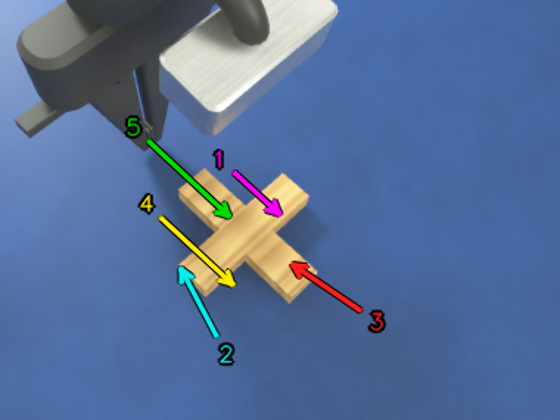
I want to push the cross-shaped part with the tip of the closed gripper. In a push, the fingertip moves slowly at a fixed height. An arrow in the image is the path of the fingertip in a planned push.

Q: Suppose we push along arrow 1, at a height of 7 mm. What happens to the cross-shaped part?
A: It slides, and turns clockwise by about 20° (seen from above).
